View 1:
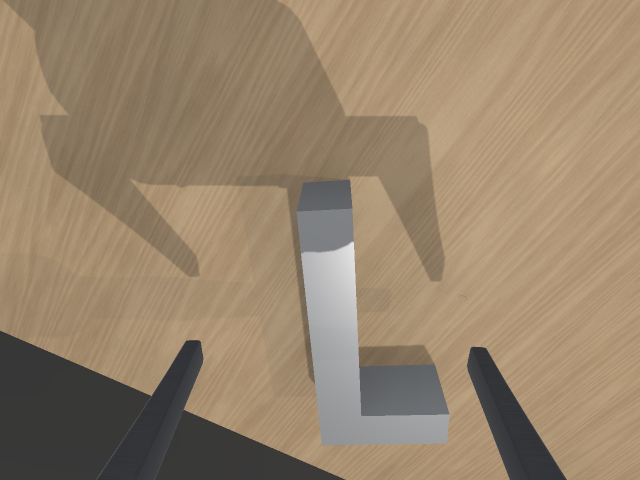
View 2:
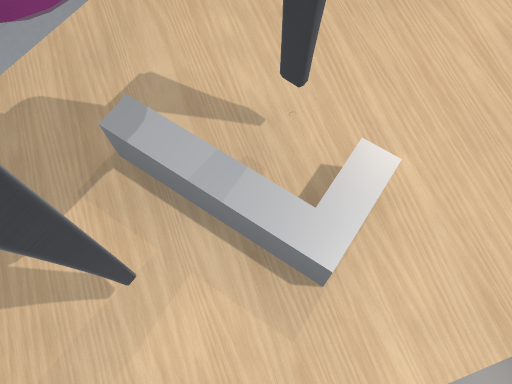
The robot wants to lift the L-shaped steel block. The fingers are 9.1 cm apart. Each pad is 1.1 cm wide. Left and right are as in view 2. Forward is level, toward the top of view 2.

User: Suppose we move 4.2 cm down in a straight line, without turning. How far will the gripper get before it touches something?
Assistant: About 3.3 cm
